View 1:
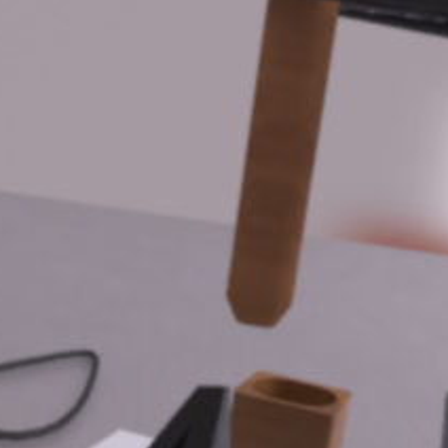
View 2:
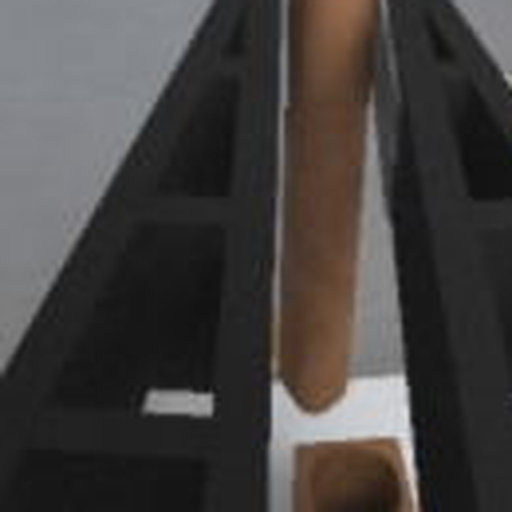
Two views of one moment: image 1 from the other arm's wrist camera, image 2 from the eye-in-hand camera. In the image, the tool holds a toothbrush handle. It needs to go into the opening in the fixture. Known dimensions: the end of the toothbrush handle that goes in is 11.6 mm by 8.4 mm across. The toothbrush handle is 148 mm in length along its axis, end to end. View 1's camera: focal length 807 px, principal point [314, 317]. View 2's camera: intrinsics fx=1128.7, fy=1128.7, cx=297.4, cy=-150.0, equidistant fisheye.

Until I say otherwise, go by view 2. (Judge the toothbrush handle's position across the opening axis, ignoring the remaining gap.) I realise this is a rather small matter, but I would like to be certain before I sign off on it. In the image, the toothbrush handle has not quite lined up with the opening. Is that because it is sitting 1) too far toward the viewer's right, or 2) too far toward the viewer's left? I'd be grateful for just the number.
2
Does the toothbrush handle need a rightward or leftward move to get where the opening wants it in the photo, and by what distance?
Rightward, 7.1 mm
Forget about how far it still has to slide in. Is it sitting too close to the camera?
No
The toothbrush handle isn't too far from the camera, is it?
Yes, it is.
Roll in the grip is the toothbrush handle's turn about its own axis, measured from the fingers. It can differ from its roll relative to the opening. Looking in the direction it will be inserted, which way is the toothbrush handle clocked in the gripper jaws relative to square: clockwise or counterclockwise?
Counterclockwise
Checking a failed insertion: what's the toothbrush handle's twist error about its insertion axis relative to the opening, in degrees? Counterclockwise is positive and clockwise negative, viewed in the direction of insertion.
15°
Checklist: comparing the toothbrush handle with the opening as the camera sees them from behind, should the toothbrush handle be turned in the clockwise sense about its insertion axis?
Yes
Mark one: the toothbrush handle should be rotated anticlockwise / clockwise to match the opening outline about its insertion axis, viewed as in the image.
clockwise
